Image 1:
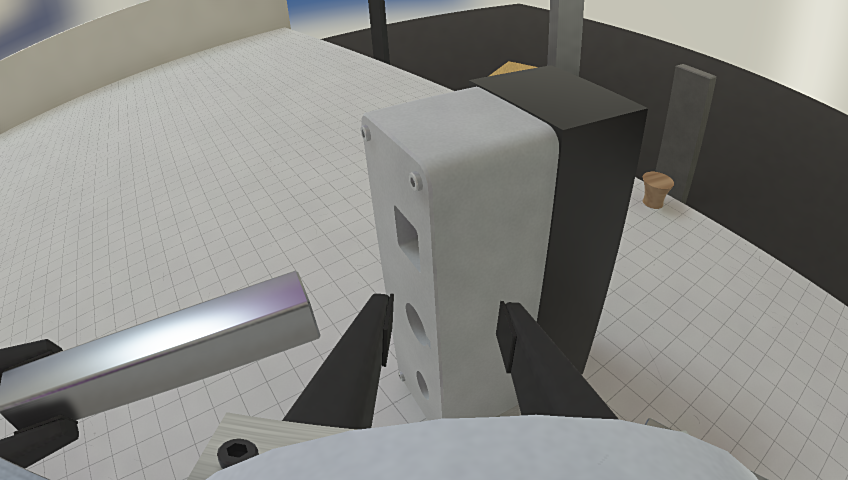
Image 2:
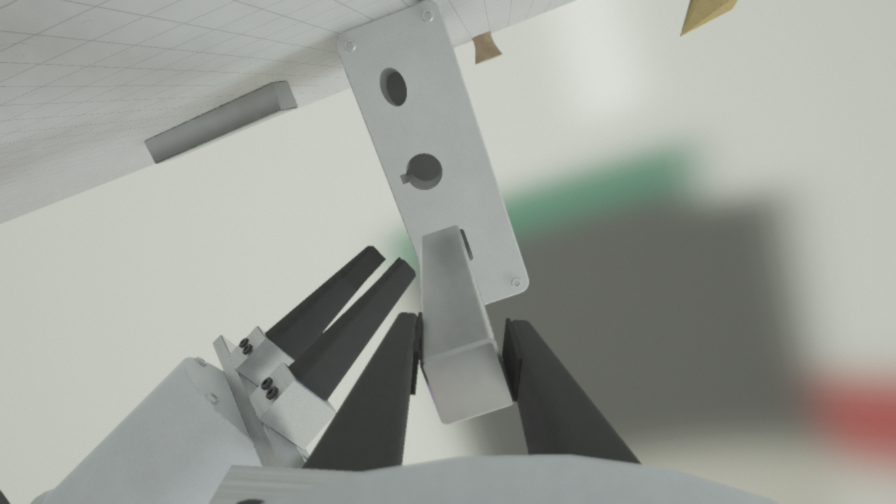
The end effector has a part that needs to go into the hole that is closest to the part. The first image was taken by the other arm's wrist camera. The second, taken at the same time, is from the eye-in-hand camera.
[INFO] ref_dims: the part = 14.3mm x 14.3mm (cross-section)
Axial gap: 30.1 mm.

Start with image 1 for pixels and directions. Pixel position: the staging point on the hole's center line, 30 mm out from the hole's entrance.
[301, 276]
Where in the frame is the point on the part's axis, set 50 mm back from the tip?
[139, 362]
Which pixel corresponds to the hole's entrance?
[407, 238]
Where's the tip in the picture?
[309, 303]
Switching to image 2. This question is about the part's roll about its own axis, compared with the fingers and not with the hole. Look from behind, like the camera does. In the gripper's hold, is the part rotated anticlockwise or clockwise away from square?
It's rotated anticlockwise by 22.6 degrees.
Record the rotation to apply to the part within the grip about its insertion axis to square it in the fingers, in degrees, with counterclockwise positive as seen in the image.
-22.6°
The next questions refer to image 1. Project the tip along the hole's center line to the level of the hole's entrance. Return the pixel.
[410, 265]
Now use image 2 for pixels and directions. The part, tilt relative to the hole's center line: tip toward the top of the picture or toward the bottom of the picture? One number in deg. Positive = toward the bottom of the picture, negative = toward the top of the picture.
0.6
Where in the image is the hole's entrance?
[452, 249]
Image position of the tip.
[445, 248]
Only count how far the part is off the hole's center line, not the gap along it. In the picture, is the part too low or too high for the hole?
It's too high in the picture.
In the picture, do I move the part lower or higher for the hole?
Move it lower in the picture.
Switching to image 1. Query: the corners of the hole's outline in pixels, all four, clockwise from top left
[393, 203], [417, 230], [421, 274], [398, 245]
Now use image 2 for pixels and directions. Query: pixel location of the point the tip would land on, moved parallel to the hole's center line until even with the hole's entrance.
[444, 229]
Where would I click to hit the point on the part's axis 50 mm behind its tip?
[453, 296]
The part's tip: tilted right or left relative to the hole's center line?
Left
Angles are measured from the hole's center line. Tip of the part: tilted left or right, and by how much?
Left by 1.8°
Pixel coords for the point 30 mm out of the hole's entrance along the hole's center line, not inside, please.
[454, 271]
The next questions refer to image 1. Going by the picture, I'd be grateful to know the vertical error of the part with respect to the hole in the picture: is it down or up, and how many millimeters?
Down, 7.3 mm
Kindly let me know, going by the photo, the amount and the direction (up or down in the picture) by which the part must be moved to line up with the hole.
Up, 7.3 mm
